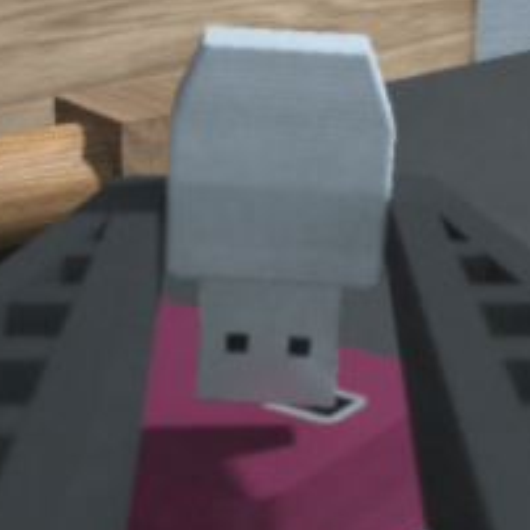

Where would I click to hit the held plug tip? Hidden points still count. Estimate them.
(264, 393)

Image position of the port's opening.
(286, 394)

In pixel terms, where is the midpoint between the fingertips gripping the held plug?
(275, 203)

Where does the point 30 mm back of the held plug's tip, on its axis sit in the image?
(285, 61)

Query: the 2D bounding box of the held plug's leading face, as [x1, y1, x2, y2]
[194, 379, 333, 409]

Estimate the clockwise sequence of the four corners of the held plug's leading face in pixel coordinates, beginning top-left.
(196, 379), (332, 386), (333, 409), (194, 401)

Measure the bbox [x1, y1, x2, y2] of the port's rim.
[217, 370, 357, 418]

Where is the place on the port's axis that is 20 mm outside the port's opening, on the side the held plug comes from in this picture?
(287, 185)

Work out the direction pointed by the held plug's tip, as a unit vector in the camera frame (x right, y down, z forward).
[-0.06, 0.95, 0.32]

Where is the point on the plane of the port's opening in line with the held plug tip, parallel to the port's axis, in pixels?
(264, 428)

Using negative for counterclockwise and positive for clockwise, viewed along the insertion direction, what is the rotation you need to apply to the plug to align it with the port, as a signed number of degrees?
+36°

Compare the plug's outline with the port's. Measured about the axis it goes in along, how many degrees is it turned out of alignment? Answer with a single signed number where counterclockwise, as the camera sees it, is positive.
+36 degrees

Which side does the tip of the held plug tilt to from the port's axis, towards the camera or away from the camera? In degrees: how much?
away, 3°

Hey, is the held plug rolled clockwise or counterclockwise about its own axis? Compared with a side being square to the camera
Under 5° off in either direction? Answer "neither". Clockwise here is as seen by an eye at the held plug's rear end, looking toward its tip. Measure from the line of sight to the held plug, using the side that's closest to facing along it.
neither

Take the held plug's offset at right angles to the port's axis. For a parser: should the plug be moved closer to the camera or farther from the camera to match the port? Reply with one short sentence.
It should be moved farther from the camera.

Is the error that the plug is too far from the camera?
No

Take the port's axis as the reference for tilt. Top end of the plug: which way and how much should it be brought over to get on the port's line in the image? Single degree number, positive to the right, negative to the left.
-3°

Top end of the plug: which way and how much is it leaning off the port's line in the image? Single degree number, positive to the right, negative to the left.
3°
